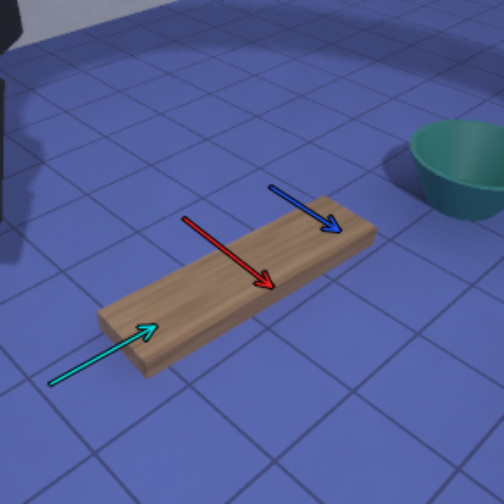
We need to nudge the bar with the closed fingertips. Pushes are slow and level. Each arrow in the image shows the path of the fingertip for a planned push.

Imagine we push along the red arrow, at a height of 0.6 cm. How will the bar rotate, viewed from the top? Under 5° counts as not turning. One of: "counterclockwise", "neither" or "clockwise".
clockwise
